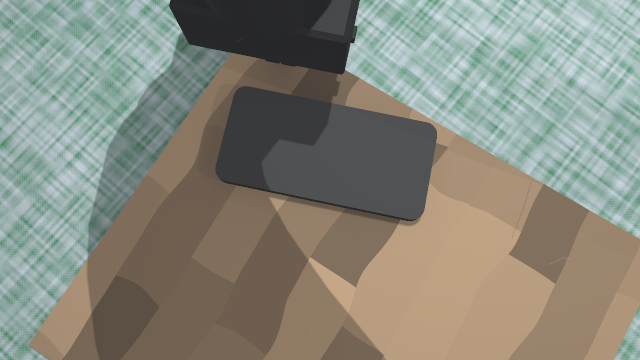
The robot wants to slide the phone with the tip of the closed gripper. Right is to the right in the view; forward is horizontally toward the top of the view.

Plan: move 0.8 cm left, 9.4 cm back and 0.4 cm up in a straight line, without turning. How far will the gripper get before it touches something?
About 2.2 cm
